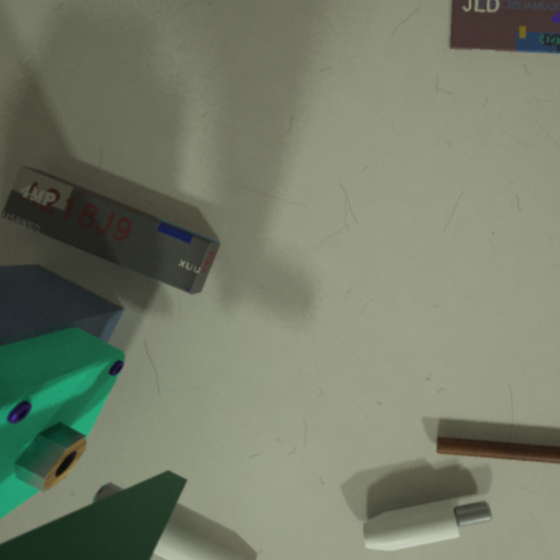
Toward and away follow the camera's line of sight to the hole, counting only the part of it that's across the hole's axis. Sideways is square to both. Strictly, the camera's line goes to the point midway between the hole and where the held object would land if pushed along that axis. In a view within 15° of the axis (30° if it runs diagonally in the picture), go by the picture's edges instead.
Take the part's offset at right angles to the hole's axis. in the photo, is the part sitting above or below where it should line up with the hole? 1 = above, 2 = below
2
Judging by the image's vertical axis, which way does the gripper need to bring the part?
Up
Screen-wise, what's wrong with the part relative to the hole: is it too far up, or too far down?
It's too far down on the screen.
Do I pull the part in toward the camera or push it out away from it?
Push it out away from the camera, 1.5 mm.
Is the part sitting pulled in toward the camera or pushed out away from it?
Pulled in toward the camera, 1.5 mm.
